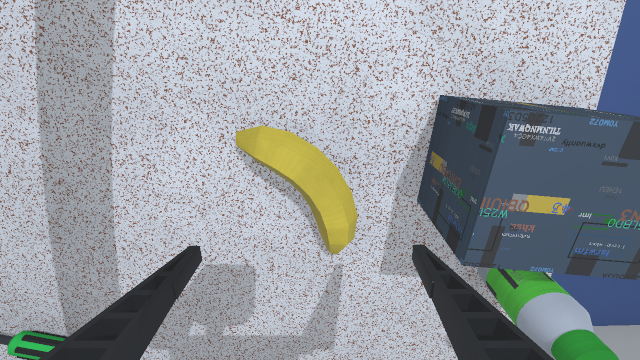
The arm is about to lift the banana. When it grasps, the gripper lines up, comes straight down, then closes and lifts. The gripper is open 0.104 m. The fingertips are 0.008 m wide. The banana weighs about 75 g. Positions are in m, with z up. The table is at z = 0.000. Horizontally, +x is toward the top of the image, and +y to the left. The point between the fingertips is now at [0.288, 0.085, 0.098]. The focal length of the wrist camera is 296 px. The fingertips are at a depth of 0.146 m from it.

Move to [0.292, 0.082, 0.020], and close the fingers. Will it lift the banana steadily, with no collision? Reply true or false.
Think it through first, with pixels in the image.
Open fingertips: [246, 186] and [387, 185]
Their height above the table: 0.020 m
Way in: clear.
The fingers overlap it by 0.010 m from their tips.
They meet a corner or a slope.
That's too steep for friction to hold.
Answer: false
